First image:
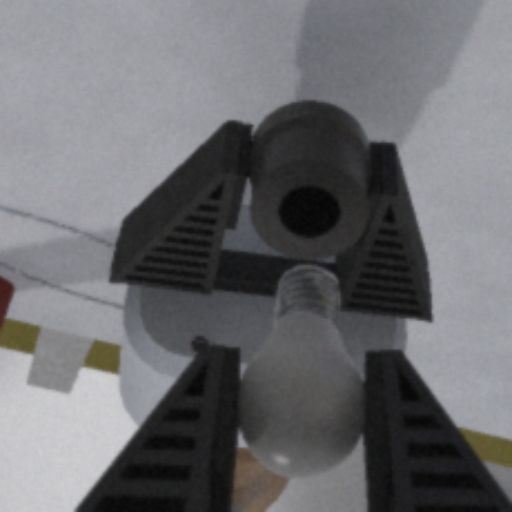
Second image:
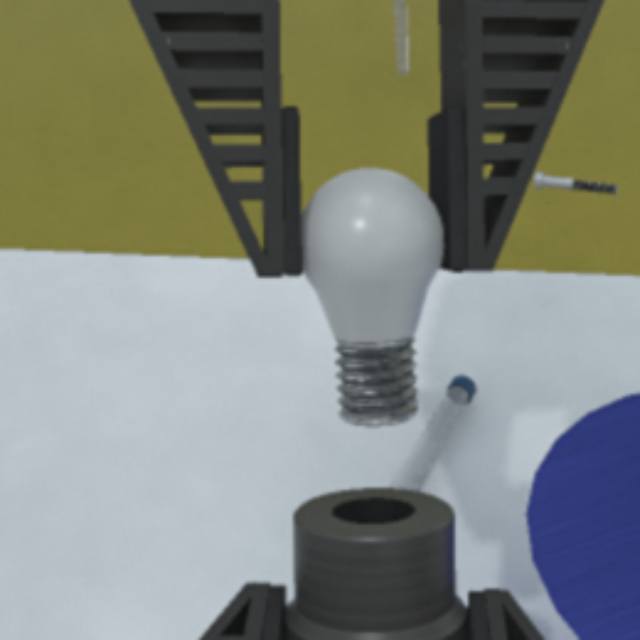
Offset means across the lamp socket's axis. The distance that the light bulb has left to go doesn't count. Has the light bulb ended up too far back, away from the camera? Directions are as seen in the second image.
No
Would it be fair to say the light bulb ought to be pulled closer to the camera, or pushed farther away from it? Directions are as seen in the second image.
pushed
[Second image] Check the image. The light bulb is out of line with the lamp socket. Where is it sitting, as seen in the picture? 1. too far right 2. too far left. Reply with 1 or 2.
1
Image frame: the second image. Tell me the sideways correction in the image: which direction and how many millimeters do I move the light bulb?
Left, 1 mm
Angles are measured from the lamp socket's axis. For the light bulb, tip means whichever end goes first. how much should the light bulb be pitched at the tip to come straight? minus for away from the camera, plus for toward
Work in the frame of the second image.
+4°
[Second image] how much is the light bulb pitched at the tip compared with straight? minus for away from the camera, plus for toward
-4°
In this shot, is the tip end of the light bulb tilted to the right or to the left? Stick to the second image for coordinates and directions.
It's tilted to the right.
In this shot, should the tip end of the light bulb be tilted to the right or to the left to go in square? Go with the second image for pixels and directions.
It should be tilted to the left.
